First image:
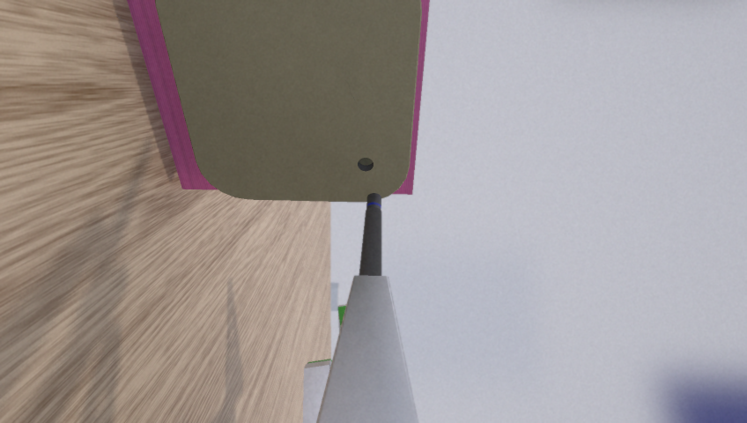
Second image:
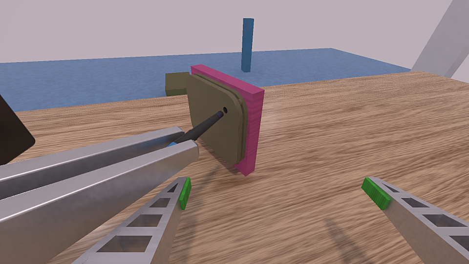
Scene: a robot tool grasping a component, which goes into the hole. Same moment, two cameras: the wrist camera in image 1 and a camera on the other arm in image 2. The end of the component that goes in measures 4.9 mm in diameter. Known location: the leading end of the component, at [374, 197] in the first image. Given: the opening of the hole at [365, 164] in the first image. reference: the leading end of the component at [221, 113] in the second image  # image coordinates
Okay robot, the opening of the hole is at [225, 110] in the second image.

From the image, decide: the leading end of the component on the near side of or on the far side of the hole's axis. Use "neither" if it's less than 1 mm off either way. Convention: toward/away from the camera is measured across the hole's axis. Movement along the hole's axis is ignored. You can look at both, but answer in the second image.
Near side
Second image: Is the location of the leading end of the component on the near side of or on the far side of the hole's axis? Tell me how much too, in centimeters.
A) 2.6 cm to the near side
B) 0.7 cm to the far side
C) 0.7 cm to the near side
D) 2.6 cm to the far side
C
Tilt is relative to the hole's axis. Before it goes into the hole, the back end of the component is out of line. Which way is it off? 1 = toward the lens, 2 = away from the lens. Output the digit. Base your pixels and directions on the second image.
1
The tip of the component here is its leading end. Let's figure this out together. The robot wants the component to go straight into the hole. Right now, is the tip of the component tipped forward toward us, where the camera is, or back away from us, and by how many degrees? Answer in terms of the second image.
Back away from us, 14 degrees.
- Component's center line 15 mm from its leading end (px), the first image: [372, 235]
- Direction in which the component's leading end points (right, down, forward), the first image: [0.04, -0.83, 0.55]
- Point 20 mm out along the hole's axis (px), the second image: [204, 118]
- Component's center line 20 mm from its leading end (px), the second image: [203, 126]
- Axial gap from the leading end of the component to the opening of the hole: 0.9 cm
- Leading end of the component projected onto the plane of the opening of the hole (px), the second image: [230, 109]
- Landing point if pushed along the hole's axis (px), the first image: [374, 181]
